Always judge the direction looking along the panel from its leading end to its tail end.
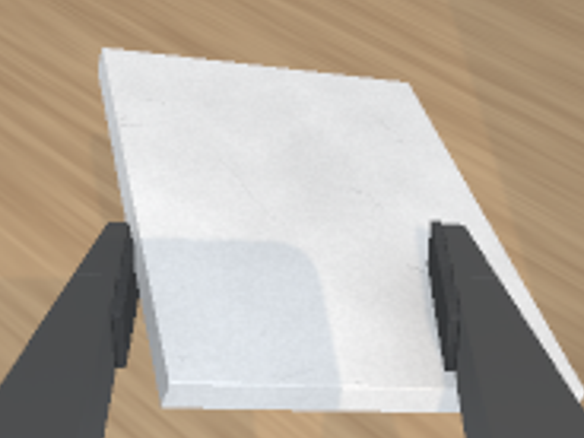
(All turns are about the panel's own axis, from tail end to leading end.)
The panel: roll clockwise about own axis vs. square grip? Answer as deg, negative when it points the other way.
-15
